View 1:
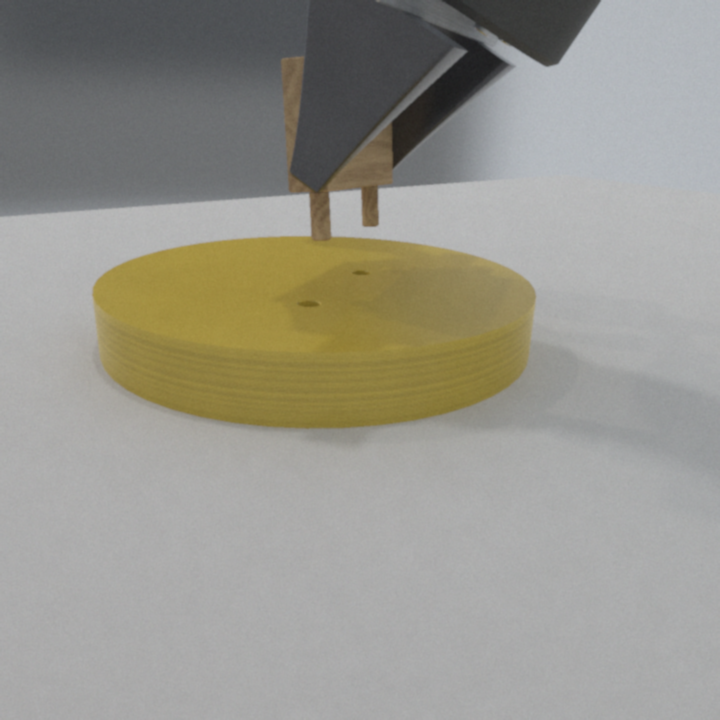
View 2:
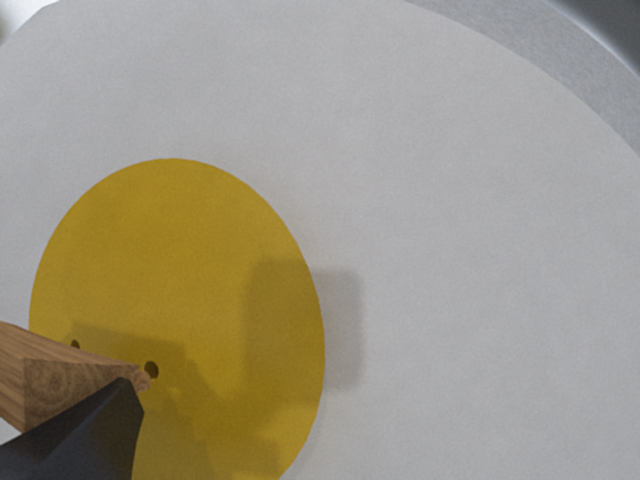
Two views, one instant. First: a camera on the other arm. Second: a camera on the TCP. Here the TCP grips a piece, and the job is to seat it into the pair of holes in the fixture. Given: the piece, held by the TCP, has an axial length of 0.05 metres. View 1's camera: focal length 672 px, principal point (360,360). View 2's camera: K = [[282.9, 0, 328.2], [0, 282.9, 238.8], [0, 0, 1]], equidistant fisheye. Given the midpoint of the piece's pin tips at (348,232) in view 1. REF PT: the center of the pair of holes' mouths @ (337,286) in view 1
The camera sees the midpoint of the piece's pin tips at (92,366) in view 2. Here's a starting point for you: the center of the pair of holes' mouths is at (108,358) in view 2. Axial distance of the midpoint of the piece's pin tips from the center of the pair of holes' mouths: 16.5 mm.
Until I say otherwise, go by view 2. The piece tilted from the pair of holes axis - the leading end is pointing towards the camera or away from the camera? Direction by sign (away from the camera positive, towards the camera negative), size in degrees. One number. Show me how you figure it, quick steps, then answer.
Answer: If it were straight, the piece would be seen about 47° from end-on
It's seen about 42° from end-on
Its rear end leans 47 - 42 = 5° towards the camera, so its leading end points away from the camera
So: 5

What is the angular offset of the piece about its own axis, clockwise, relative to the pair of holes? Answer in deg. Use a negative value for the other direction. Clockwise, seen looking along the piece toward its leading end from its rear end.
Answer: -1

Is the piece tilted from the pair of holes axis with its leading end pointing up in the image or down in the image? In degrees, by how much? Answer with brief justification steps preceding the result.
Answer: Leading end at (92,366)
30 mm back along its center line: (22,360)
If it were straight, that would be at (18,368)
The difference has a component of 8.3 px up in the image
At about 4.1 px/mm, that's 8.3 / 4.1 = 2.0 mm
Its rear end leans asin(2.0 / 30) = 4° that way, so its leading end points down in the image
So: 4° down

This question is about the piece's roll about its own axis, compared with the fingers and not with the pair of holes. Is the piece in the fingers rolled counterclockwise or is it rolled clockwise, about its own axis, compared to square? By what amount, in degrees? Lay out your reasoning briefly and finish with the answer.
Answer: Across its leading end, its midline runs from (92,374) to (93,357)
Square in the fingers, that would run from (92,374) to (93,357)
So it's rolled about 0°
So: 0°

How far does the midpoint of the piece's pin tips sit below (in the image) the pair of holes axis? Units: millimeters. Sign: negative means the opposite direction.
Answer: 2.3

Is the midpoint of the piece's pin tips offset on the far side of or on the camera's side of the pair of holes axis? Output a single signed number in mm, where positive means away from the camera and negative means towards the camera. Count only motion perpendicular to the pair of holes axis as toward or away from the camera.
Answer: -7.4

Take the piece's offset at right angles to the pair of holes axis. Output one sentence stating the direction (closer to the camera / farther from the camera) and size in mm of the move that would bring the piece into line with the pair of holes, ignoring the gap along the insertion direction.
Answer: Move it 7.4 mm farther from the camera.
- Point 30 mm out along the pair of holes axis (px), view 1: (338,193)
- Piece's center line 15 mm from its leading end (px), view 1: (346,185)
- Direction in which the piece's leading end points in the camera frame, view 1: [0.03, 0.96, 0.28]
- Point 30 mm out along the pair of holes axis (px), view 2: (49,360)
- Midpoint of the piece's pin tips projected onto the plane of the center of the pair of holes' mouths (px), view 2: (122,363)
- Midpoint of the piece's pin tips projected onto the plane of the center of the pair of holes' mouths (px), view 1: (347,281)

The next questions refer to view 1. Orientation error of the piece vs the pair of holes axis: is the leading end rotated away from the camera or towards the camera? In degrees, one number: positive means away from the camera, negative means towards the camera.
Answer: -5

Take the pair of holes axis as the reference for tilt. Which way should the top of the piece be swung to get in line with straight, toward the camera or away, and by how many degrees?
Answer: Toward the camera, 5°

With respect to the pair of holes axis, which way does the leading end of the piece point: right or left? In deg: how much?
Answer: 3° right
